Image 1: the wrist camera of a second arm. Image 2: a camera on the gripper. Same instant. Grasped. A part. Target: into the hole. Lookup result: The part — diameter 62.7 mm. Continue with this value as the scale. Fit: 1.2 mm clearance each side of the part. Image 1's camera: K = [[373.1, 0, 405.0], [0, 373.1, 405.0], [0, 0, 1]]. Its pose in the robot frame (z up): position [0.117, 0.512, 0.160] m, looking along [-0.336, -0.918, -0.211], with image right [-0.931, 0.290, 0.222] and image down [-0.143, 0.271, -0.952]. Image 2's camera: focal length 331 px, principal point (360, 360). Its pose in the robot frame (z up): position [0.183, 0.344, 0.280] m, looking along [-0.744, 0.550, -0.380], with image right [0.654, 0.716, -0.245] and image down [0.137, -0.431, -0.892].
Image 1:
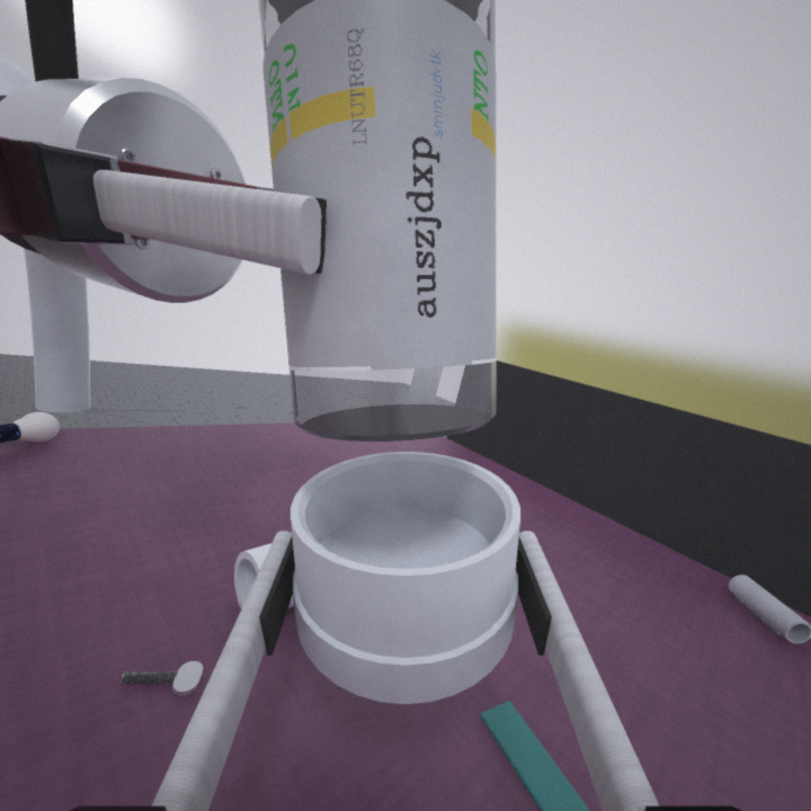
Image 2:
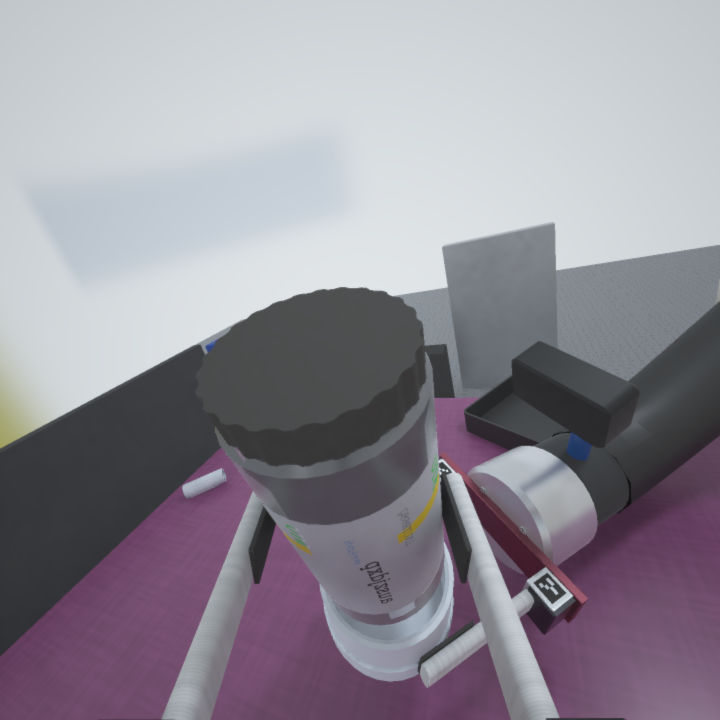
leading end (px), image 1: (395, 418)
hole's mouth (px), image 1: (405, 496)
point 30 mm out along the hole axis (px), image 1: (405, 409)
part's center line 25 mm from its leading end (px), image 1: (392, 339)
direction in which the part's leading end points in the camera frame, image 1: [0.04, 0.99, 0.16]
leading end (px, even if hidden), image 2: (380, 548)
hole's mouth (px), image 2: (384, 565)
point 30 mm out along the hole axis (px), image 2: (382, 535)
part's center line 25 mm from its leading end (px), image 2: (372, 525)
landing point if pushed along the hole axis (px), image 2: (382, 573)
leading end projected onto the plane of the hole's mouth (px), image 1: (396, 491)

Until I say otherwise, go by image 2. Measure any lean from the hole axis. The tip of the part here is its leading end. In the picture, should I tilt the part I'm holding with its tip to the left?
Yes

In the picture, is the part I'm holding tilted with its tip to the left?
No

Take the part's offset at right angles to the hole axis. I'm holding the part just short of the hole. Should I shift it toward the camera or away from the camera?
I should shift it away from the camera.

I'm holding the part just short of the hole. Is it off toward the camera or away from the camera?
It's off toward the camera.

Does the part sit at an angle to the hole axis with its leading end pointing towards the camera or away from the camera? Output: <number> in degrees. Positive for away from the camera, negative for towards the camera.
5

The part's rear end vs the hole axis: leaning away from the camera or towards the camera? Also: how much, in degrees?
5 deg towards
